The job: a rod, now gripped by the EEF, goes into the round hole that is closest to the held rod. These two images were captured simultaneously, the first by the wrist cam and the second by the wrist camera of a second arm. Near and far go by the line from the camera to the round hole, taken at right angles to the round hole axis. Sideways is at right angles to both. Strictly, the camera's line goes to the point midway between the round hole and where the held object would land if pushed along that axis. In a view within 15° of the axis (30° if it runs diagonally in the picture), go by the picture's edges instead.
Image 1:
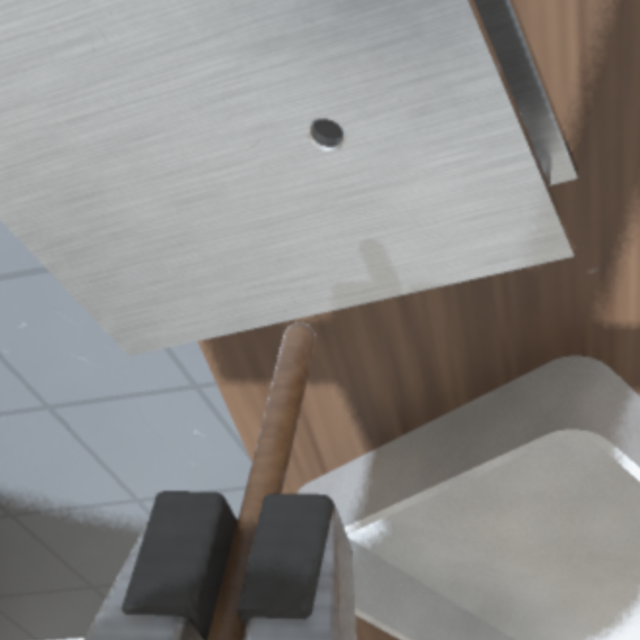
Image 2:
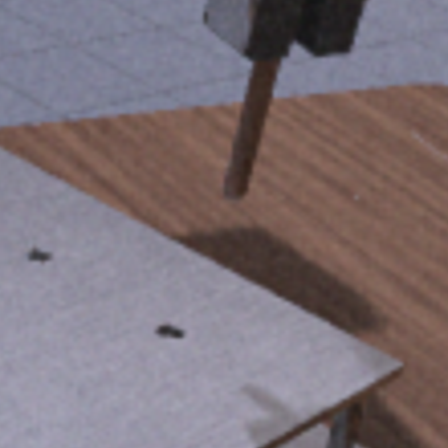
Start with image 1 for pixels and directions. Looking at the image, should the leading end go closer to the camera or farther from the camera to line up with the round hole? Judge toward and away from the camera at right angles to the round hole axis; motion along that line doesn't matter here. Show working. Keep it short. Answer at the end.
Image 1: leading end at (302, 326), round hole at (326, 135)
Image 2: leading end at (231, 199), round hole at (169, 330)
Let g be the gap along the axis, d the offset away from image 1's camera, and s the offset to the right in image 1
s ≈ 4.2 mm
In image 1 it looks 24.7 mm out along the axis: 0.61 g + 0.79 d - 0.02 s = 24.7
In image 2 it looks 23.2 mm out along the axis: 0.87 g - 0.48 d + 0.13 s = 23.2
Solving: g = 30.4 mm, d = 7.9 mm
=> Closer
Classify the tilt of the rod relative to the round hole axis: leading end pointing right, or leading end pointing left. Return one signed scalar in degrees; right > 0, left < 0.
-2
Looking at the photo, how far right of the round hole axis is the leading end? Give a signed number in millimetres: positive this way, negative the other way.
4.2
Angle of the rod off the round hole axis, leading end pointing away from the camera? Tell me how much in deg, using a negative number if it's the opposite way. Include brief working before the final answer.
If it were straight, the rod would be seen about 48° from end-on
It's seen about 51° from end-on
Its rear end leans 51 - 48 = 3° farther from the camera, so its leading end points closer to the camera
=> -3
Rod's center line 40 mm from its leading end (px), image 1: (238, 599)
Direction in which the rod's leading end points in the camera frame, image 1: [0.03, -0.82, 0.58]
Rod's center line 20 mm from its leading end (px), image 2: (259, 91)
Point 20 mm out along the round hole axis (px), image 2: (188, 230)
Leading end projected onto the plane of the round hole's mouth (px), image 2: (199, 355)
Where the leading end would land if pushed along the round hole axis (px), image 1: (342, 184)
